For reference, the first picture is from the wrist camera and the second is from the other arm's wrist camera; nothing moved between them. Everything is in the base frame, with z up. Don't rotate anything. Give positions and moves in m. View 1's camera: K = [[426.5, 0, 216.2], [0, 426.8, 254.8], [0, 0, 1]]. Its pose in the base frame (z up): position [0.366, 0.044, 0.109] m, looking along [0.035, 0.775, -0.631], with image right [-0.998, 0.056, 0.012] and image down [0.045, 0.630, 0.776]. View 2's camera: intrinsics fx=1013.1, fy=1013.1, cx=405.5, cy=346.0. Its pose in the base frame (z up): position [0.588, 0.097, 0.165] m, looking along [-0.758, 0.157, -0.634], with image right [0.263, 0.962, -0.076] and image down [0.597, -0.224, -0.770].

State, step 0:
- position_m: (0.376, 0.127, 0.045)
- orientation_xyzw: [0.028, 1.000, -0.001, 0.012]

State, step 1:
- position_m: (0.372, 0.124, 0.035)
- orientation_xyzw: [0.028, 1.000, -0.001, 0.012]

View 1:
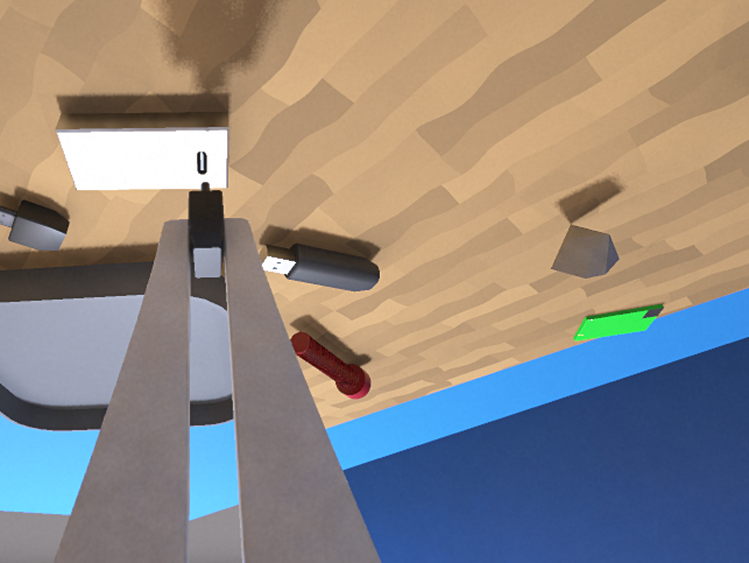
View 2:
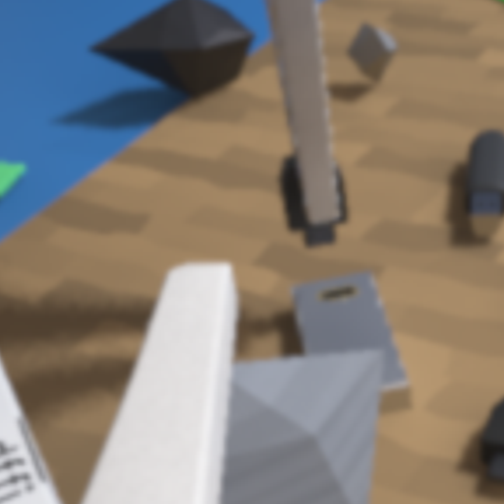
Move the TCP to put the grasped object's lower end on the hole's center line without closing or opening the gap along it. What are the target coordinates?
(0.373, 0.126, 0.035)
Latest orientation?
[0.028, 1.000, -0.001, 0.012]
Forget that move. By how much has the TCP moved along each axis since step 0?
(-0.004, -0.003, -0.010)
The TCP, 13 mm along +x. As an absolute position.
(0.385, 0.124, 0.035)
